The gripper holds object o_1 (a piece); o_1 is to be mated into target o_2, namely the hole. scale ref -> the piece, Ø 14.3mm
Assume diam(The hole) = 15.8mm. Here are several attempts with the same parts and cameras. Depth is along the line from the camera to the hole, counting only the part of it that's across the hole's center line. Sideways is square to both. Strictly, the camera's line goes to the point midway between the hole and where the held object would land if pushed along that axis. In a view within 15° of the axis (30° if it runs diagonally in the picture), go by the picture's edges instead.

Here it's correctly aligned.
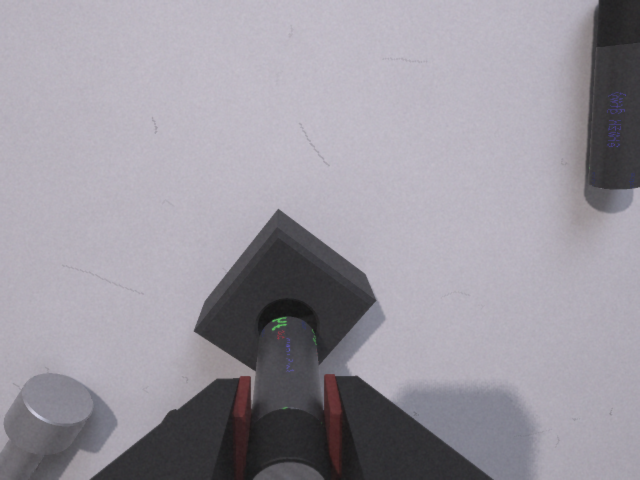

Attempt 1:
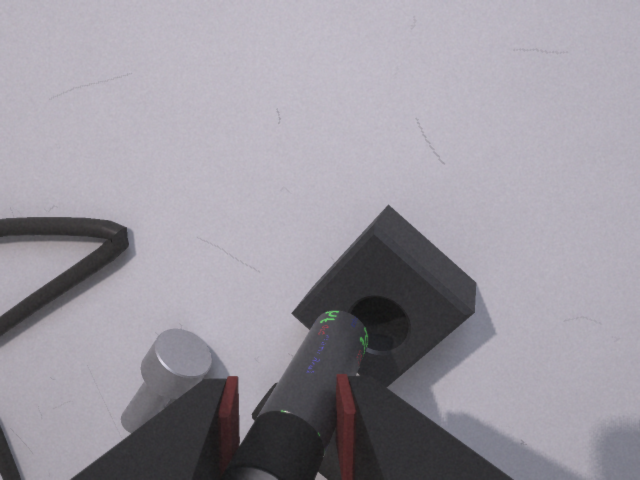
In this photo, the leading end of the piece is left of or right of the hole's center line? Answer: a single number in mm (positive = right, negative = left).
-7.5
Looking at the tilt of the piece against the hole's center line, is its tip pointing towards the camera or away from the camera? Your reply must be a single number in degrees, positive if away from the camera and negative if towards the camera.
-3

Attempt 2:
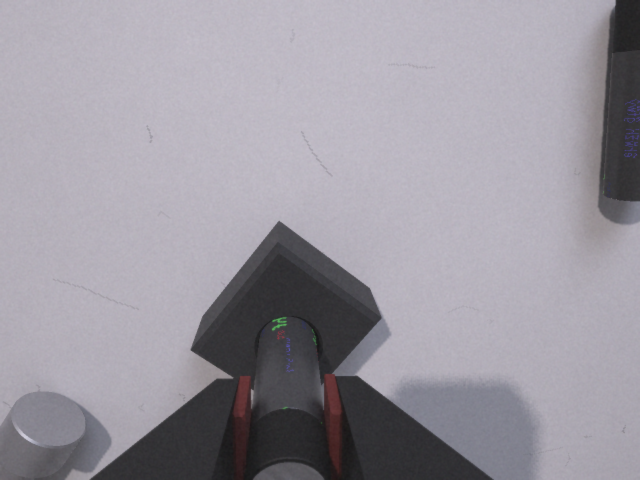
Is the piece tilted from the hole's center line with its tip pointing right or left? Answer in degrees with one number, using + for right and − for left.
0
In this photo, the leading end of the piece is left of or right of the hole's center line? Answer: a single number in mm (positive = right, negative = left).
-0.3
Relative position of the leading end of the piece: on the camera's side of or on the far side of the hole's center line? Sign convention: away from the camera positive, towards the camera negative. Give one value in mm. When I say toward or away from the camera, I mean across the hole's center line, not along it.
-1.7
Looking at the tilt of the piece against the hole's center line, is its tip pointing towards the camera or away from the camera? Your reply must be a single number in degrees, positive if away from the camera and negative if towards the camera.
0

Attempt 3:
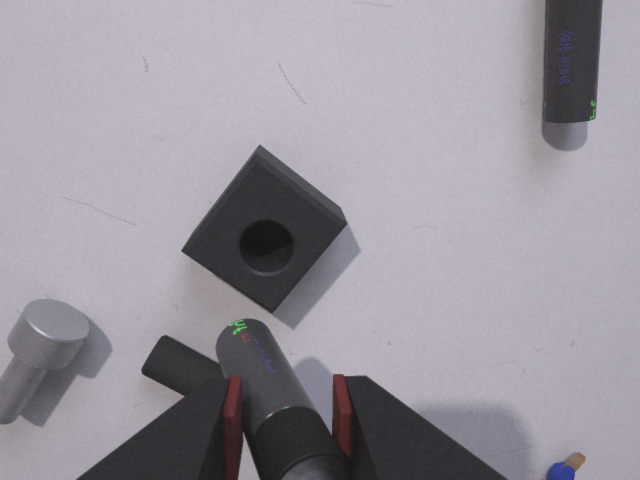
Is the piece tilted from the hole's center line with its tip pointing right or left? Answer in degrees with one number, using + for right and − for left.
-17
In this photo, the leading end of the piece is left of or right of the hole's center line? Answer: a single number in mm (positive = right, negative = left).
-2.2
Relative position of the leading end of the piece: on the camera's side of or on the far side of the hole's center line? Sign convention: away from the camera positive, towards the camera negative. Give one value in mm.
16.4

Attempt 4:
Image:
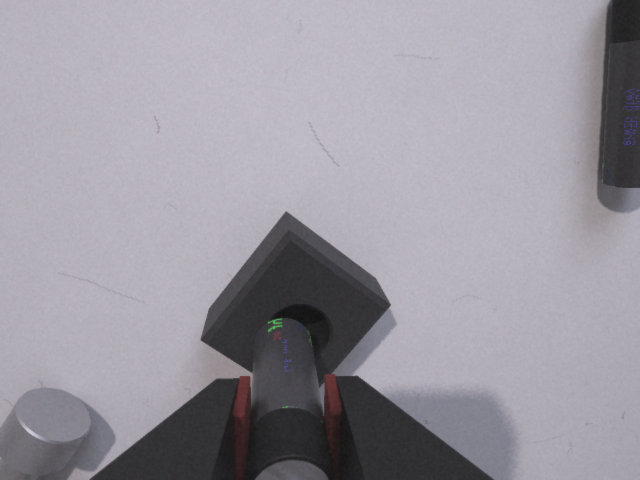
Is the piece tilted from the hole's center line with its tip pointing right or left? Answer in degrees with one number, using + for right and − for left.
0
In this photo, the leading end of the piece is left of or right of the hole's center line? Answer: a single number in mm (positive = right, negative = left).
-4.3
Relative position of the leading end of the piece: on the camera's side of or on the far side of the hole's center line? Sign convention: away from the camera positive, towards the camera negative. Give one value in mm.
1.2
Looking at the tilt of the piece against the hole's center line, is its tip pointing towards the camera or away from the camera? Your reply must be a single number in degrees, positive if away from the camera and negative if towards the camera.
0

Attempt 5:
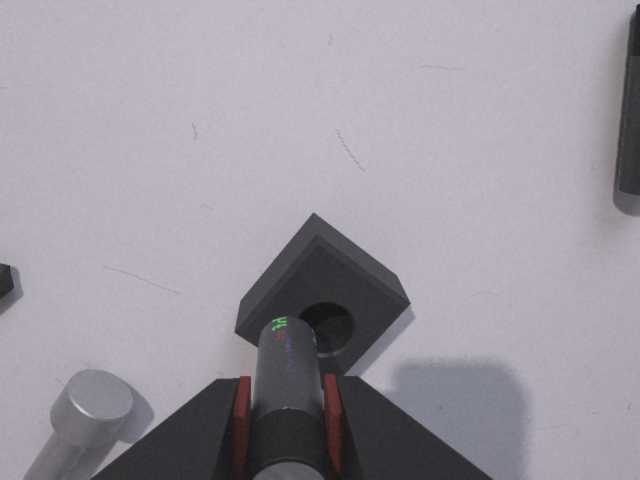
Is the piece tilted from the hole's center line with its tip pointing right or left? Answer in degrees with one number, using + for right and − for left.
0
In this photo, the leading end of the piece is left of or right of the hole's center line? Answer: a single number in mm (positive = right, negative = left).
-10.0
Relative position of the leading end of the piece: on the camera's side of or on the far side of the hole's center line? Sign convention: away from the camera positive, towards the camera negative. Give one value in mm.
-3.7
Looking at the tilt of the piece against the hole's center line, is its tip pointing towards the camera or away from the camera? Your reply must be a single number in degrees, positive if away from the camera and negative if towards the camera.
2

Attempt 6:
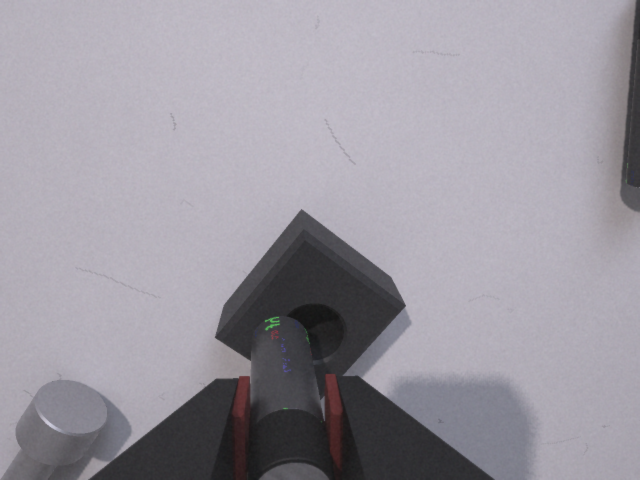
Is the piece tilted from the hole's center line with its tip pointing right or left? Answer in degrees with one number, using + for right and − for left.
-3
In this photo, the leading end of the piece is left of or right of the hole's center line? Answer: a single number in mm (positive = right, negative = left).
-8.4
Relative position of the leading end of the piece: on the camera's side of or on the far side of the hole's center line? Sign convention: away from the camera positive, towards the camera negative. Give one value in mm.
0.9
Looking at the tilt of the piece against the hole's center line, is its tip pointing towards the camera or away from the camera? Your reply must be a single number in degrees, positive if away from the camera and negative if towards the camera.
0

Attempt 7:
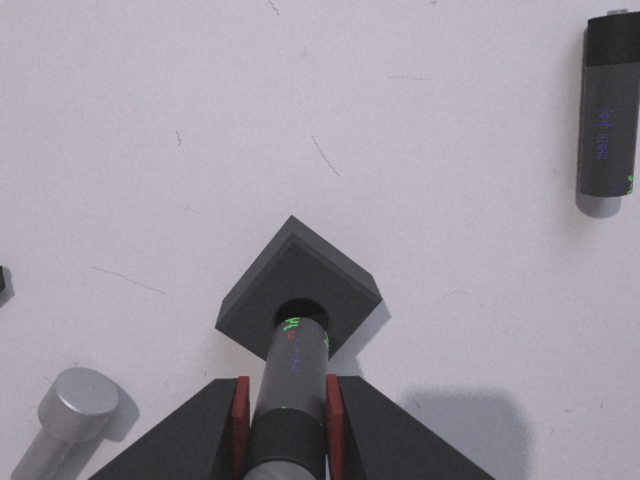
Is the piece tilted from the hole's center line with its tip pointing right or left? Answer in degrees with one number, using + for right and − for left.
5
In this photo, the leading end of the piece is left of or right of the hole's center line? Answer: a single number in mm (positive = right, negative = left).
-0.5
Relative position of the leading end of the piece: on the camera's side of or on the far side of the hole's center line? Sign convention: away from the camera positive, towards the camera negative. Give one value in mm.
-4.3
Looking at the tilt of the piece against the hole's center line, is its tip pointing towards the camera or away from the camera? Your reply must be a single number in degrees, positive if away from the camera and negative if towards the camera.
1
